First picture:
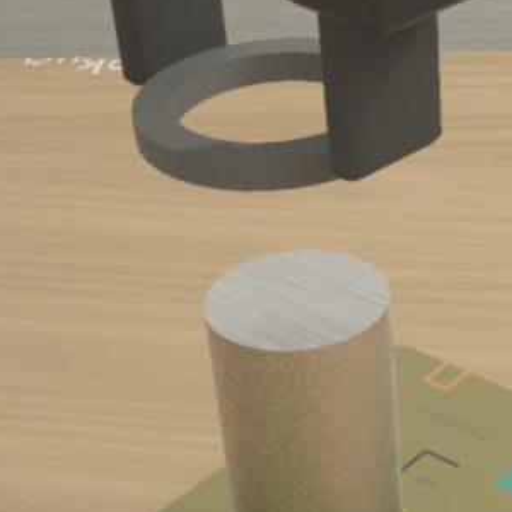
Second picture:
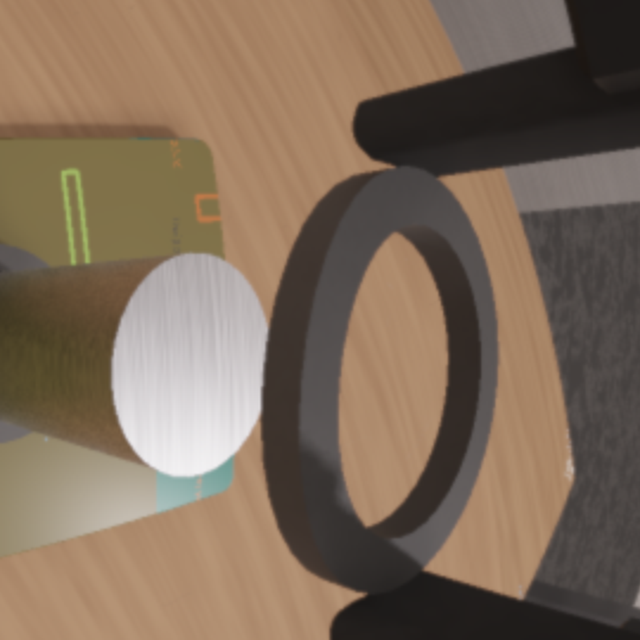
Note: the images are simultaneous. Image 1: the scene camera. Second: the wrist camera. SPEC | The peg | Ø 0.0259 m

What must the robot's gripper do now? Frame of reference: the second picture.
It's lined up and straight, so guide it straight on.
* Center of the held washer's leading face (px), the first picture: (277, 124)
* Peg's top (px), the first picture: (296, 298)
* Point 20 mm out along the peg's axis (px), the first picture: (283, 168)
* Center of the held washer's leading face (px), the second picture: (384, 379)
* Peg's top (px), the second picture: (199, 365)
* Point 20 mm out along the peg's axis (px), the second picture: (333, 378)
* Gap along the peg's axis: 26 mm
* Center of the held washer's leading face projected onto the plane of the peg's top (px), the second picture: (199, 362)
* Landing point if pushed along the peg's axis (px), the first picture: (295, 297)
